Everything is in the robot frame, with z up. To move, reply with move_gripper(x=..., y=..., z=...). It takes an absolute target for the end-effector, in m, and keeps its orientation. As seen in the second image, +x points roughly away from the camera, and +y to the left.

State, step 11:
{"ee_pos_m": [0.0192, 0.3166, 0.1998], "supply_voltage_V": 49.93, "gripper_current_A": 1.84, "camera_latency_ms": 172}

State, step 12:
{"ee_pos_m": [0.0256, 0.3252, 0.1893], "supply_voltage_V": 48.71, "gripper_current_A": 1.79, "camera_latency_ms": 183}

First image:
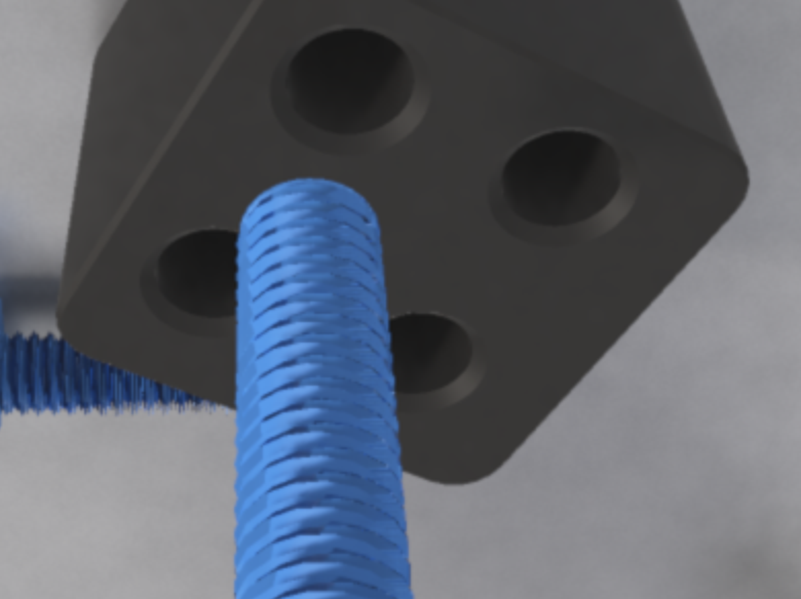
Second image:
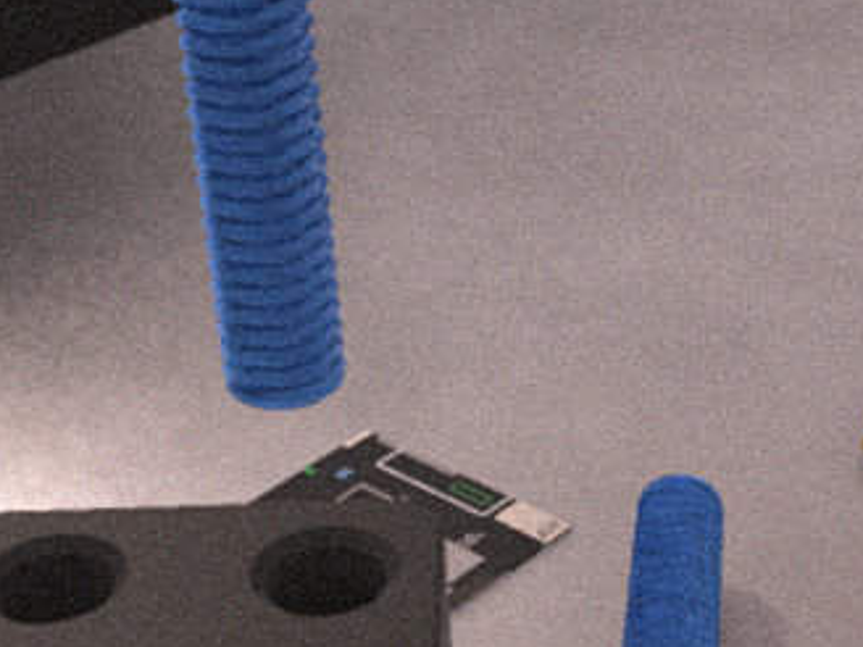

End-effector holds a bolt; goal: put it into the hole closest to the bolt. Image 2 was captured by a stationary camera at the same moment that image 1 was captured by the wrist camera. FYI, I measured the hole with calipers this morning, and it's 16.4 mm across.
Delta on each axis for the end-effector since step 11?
[0.0064, 0.0086, -0.0105]
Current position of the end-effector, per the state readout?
[0.0256, 0.3252, 0.1893]
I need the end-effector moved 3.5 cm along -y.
move_gripper(x=0.0256, y=0.2902, z=0.1893)
